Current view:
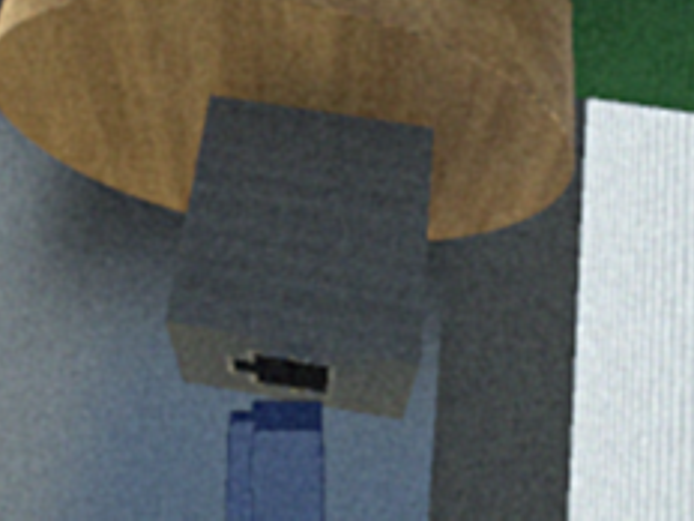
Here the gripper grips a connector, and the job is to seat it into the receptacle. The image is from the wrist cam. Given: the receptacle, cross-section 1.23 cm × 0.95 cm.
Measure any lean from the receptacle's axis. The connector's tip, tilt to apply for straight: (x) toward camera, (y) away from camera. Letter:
x
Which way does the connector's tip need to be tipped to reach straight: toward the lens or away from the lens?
Toward the lens, by 3°.
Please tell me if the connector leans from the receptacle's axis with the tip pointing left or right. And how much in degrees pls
8° left
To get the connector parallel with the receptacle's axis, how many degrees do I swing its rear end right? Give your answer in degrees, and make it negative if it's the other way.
-8
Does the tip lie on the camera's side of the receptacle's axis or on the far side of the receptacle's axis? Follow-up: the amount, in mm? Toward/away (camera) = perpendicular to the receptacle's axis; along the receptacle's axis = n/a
0.2 mm to the camera's side
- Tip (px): (287, 416)
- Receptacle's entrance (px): (291, 374)
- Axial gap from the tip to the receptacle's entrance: 3.5 mm
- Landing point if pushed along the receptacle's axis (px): (292, 373)
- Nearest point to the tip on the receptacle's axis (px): (286, 416)
